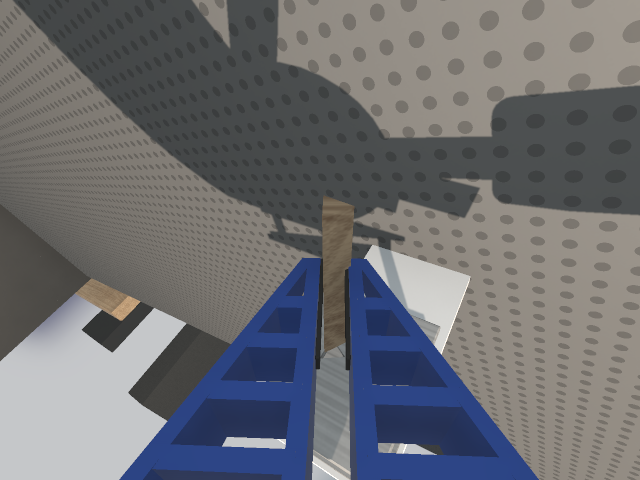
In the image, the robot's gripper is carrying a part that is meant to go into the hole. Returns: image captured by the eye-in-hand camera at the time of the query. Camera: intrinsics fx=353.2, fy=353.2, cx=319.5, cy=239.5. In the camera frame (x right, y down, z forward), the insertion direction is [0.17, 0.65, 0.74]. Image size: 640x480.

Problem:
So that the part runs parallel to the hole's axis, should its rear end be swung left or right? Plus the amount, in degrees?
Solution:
Left, 10.1°

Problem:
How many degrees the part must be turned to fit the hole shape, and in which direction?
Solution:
29.0° clockwise

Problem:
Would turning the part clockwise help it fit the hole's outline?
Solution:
Yes.

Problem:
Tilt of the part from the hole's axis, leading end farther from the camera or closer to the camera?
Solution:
Closer

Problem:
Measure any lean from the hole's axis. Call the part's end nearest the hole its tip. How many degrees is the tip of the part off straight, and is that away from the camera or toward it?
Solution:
3.9°, toward the camera

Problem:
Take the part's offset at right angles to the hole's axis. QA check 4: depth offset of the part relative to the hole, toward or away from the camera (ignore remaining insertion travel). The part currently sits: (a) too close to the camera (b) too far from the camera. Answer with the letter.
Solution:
b

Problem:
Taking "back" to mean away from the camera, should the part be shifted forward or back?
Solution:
forward
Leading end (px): [331, 341]
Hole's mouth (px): [332, 350]
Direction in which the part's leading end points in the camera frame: [0.02, 0.74, 0.67]
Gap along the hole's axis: 4.6 mm
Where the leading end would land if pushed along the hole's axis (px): [333, 347]
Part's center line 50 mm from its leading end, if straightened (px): [298, 239]
